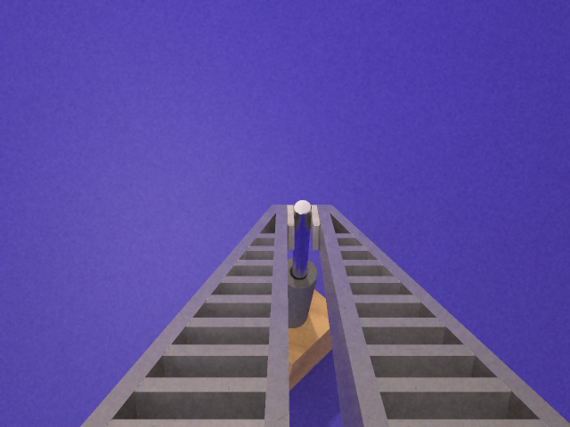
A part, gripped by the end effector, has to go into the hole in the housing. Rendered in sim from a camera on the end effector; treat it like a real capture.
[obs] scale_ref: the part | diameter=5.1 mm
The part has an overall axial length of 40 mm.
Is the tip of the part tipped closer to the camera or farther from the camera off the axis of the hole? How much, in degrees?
Farther, 6 degrees
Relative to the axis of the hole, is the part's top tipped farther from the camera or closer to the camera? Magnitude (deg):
Closer, 6 degrees
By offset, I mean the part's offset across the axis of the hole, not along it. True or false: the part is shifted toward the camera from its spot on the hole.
True
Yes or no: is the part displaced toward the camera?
Yes
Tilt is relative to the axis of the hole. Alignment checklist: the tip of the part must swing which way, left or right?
left
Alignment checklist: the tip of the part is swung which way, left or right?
right
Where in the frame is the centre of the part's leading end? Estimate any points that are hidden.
(299, 271)
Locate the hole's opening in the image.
(299, 271)
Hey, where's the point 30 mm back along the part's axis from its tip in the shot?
(301, 225)
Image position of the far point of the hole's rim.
(300, 264)
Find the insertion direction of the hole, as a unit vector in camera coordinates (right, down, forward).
[-0.09, 0.63, 0.77]
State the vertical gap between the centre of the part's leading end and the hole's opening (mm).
2.4 mm
